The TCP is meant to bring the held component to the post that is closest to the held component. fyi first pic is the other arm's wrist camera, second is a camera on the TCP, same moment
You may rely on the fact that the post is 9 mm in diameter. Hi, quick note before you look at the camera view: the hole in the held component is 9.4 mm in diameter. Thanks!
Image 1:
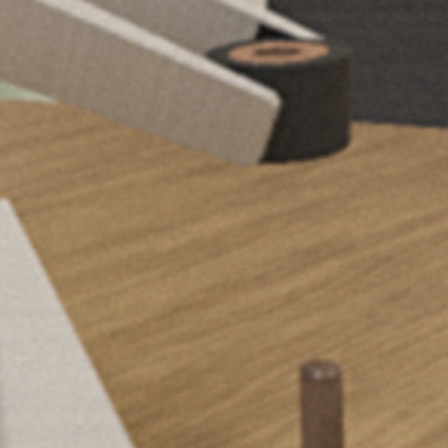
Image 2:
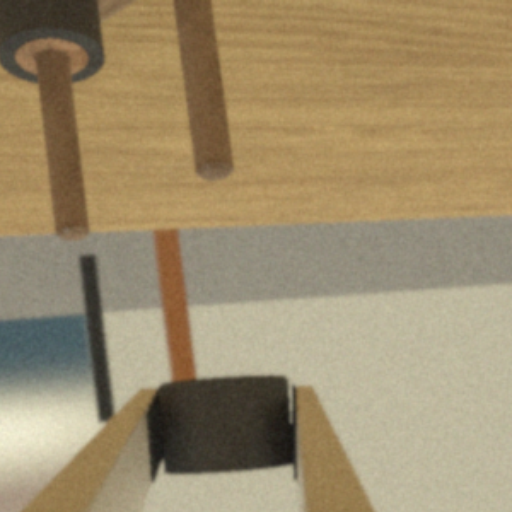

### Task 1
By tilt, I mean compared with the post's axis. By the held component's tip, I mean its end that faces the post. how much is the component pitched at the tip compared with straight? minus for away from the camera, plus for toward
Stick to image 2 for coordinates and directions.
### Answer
+4°

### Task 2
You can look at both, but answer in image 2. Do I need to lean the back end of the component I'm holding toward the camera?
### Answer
Yes.

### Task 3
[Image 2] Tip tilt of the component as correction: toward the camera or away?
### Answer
As correction, the tip should be tilted 4° away from the camera.

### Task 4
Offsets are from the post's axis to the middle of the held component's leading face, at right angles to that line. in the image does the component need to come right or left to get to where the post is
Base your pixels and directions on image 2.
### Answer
right

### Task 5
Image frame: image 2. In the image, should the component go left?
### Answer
No

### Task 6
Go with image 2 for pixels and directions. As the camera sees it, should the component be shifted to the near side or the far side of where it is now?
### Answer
the far side

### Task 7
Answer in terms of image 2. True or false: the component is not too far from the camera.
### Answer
True

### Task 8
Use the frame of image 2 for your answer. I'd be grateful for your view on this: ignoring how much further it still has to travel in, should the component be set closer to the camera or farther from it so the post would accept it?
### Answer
farther

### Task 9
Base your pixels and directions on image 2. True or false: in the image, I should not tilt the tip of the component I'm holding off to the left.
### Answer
False

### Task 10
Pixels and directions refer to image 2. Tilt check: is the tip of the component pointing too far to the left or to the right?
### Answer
right
